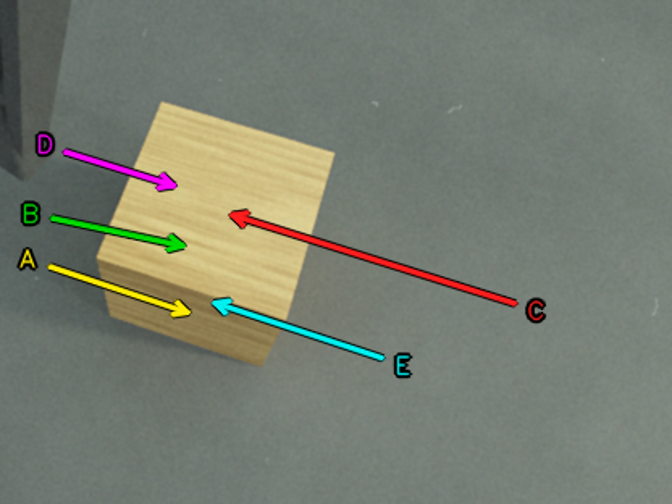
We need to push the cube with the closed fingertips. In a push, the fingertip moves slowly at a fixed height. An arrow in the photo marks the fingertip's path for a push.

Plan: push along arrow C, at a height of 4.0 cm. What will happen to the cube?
It slides along with almost no turn.
